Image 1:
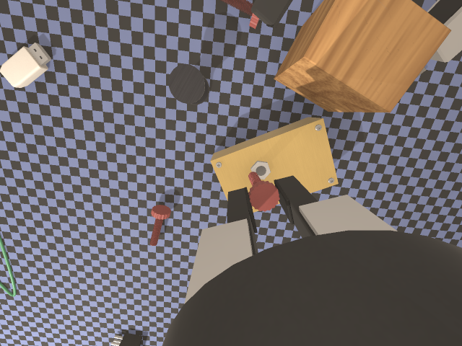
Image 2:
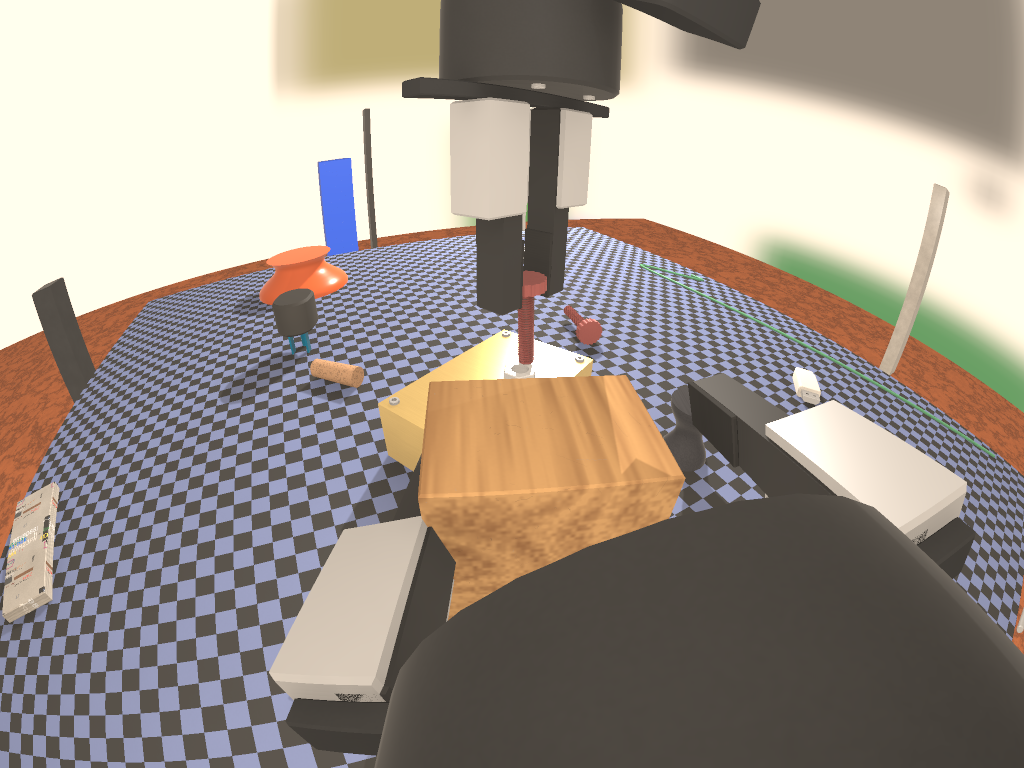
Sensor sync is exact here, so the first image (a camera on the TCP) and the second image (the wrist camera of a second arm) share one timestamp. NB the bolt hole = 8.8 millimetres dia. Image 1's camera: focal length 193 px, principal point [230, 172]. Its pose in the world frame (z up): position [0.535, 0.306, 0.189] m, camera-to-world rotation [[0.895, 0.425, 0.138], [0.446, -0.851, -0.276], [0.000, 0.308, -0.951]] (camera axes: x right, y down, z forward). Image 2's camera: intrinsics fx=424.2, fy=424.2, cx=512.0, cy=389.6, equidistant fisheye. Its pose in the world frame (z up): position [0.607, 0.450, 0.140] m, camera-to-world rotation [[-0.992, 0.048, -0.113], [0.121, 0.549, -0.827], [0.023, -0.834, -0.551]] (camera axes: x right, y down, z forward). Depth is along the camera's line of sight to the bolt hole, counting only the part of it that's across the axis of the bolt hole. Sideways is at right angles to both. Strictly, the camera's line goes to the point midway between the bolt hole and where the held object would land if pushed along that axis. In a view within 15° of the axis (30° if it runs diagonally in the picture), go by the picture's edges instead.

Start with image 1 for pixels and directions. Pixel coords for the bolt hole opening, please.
[260, 170]

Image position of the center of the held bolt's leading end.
[252, 176]

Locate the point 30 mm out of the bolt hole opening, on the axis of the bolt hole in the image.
[267, 183]

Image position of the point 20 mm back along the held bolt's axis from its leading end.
[257, 184]

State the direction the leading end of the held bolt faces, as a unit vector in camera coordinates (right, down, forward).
[-0.06, -0.29, 0.95]

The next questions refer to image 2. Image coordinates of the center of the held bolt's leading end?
[526, 360]

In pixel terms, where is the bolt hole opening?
[520, 368]

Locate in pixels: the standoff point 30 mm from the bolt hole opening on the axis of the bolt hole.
[522, 311]

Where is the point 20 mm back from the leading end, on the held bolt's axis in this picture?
[526, 325]

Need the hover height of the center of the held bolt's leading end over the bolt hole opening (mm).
0.4

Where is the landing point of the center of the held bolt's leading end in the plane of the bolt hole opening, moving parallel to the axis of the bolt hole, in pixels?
[526, 361]

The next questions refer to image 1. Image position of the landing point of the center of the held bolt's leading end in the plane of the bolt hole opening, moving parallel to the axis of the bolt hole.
[252, 175]

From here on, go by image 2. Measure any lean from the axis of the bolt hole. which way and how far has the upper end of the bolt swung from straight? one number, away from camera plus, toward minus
-3°

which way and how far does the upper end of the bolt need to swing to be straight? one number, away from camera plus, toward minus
+3°

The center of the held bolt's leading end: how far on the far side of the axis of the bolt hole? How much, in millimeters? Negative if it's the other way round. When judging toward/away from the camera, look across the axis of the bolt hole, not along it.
+7.5

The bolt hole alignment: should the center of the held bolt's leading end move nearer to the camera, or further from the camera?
nearer

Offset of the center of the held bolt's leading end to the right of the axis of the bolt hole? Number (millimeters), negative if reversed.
+2.8

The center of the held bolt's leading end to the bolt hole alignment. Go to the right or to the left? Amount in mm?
2.8 mm left

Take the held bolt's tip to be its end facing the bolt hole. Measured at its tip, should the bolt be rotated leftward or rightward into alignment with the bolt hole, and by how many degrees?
Leftward, 2°

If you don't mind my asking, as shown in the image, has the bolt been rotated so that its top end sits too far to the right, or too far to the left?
Its top end sits 2° too far to the left.

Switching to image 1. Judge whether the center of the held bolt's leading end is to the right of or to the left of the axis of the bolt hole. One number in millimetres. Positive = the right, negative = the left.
-7.9

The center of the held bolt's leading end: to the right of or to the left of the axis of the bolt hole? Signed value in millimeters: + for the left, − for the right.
+7.9
